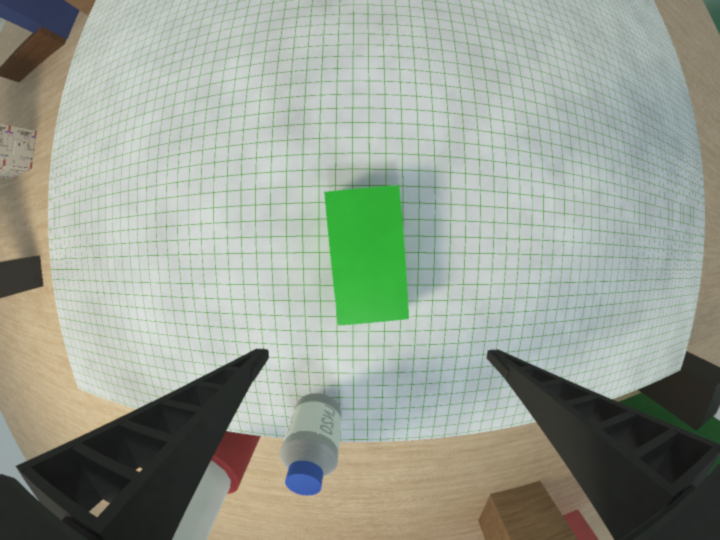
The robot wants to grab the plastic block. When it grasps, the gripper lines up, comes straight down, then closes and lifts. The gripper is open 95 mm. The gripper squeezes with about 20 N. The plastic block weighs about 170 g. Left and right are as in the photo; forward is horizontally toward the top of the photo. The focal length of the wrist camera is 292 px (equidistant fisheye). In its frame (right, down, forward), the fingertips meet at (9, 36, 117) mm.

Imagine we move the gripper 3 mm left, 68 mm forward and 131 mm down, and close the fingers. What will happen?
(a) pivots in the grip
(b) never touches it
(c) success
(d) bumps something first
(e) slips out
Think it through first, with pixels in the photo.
Open fingertips: (309, 208) and (423, 211)
Their height above the table: 7 mm
Way in: clear.
The fingers overlap it by 26 mm from their tips.
Width at the pads: 55 mm
Once gripped, the pads press on it about 5° from head-on.
Weight: about 170 g
Center of mass: (367, 254), 37 mm horizontally from the middle of where it's gripped
The pads can hold that.
Answer: c

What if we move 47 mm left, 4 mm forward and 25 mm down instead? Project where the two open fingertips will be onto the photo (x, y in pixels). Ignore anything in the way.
(201, 321) and (377, 330)

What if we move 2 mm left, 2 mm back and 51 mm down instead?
(290, 320) and (449, 322)
